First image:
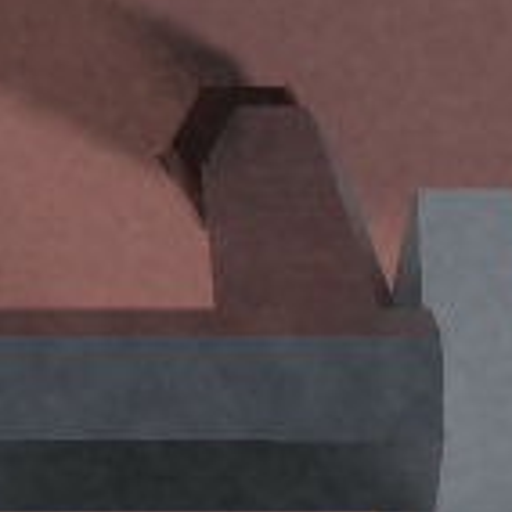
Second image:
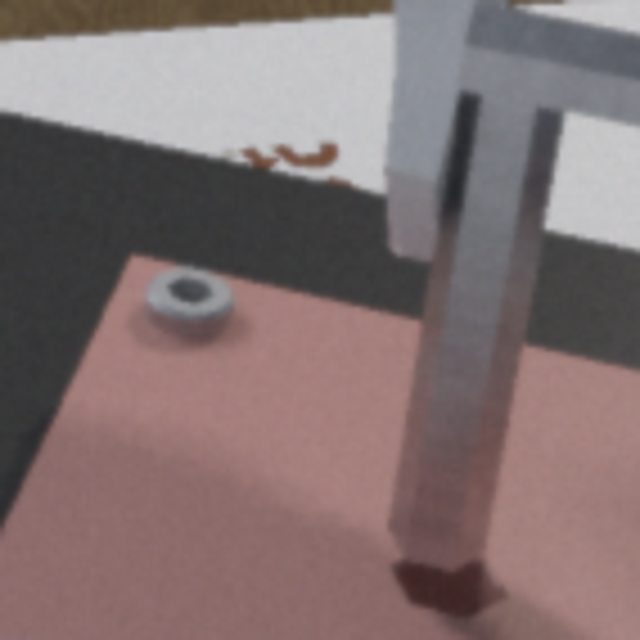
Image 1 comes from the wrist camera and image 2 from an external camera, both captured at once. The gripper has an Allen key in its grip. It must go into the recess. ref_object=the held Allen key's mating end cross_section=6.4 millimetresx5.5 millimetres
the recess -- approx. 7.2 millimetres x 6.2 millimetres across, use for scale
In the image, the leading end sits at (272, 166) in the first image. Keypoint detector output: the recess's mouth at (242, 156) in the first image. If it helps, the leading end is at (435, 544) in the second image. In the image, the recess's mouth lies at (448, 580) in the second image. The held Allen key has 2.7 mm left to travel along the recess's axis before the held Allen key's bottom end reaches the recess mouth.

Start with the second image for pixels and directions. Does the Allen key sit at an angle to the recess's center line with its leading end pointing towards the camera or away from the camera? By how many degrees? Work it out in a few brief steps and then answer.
Leading end at (435, 544)
30 mm back along its center line: (501, 166)
If it were straight, that would be at (499, 165)
The difference has a component of 0.3 px towards the camera
At about 8.69 px/mm, that's 0.3 / 8.69 = 0.0 mm
Its tail end leans asin(0.0 / 30) = 0° that way
So: 0 degrees
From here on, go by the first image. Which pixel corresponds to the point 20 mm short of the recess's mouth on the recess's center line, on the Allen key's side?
(262, 256)
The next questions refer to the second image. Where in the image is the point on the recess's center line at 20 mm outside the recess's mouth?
(491, 336)
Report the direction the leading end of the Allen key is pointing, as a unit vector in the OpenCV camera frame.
[0.00, 0.85, 0.52]
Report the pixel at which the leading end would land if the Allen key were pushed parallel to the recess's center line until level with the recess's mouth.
(429, 576)
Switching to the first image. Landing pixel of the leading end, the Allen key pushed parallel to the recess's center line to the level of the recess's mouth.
(270, 155)
